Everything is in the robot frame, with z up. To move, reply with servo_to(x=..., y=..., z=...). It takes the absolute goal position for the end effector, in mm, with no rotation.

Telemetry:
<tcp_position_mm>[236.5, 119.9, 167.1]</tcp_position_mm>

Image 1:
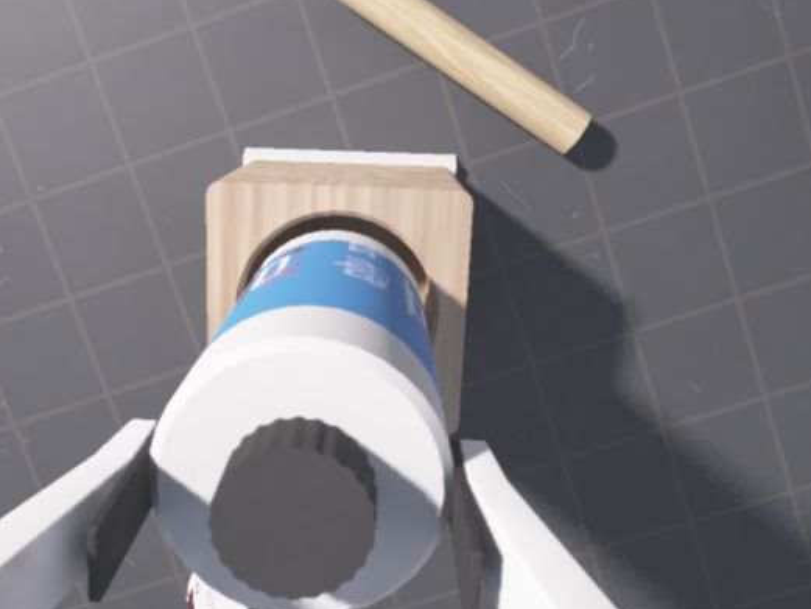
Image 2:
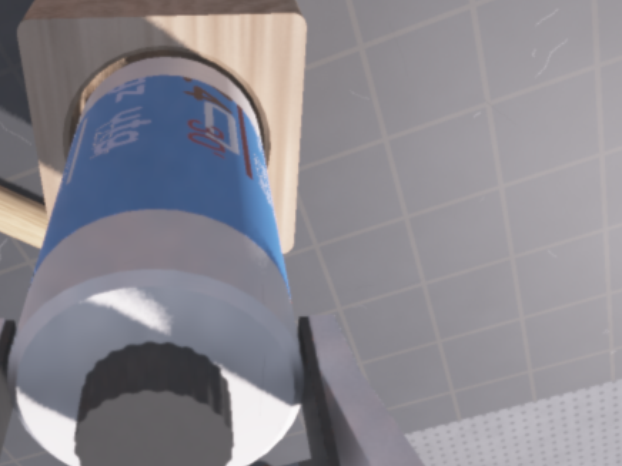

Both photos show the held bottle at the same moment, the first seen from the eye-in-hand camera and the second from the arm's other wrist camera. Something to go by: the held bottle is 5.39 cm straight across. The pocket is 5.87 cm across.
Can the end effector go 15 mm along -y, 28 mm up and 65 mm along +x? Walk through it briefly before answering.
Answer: Now at [236.5, 119.9, 167.1]
Move by [65.0, -15.0, 28.0]
x: 236.5 + 65.0 = 301.5
y: 119.9 - 15.0 = 104.9
z: 167.1 + 28.0 = 195.1
Final answer: servo_to(x=301.5, y=104.9, z=195.1)
